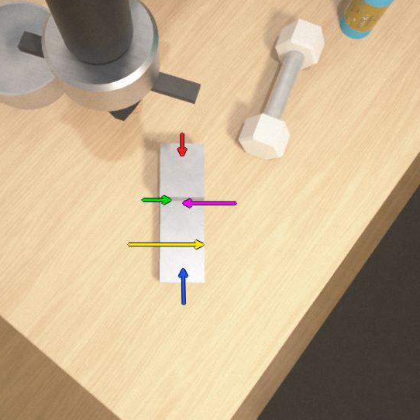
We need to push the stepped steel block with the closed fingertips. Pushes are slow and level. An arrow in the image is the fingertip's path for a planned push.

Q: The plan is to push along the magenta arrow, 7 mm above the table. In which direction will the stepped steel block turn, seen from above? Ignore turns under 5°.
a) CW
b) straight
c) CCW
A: b

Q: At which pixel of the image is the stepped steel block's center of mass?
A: (182, 202)

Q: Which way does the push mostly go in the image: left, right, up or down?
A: left

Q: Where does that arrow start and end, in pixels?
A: From (235, 203) to (184, 203)
